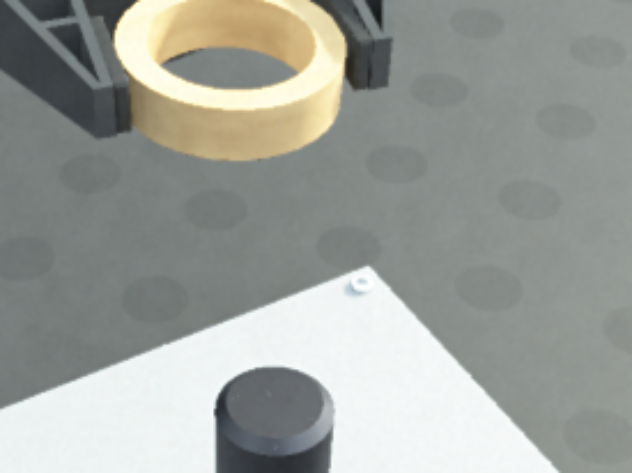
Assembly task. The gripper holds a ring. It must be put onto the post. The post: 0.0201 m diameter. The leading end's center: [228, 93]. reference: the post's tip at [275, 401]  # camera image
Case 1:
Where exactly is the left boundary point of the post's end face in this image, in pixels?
[226, 400]
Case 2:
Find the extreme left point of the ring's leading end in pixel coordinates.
[116, 87]
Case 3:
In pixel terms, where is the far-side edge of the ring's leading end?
[230, 31]
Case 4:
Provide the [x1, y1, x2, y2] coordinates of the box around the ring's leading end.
[115, 31, 338, 162]
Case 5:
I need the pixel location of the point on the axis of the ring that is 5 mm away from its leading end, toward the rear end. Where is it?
[229, 63]
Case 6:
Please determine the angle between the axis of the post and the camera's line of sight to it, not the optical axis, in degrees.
42.3°
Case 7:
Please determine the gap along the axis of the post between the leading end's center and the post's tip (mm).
53 mm
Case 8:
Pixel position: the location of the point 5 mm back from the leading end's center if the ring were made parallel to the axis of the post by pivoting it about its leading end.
[228, 63]
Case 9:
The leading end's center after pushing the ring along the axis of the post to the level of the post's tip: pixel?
[227, 352]
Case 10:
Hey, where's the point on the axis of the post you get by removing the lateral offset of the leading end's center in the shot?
[285, 142]
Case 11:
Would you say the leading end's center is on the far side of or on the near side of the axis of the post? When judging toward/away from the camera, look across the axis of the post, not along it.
far side
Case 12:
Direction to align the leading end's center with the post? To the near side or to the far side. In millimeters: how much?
near side, 11 mm
